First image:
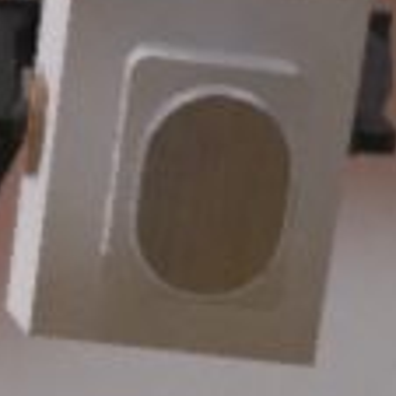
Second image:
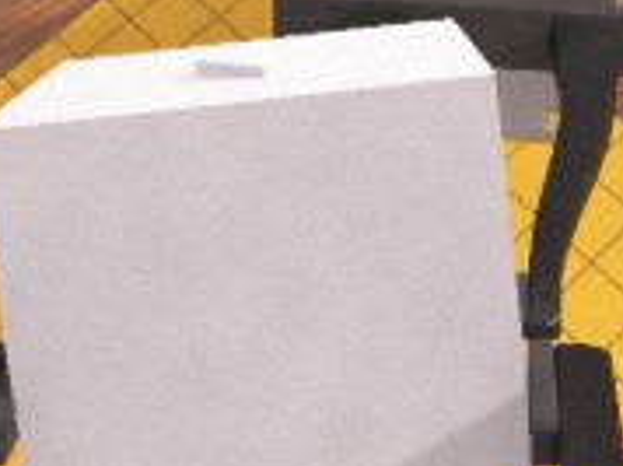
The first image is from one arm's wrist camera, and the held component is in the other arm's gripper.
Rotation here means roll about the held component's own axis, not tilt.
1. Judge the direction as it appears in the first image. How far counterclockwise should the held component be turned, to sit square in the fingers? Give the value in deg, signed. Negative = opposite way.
6
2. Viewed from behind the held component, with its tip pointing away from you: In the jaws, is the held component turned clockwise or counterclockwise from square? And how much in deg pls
6 degrees counterclockwise
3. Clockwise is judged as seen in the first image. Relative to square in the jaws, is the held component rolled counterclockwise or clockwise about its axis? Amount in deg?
6 degrees clockwise
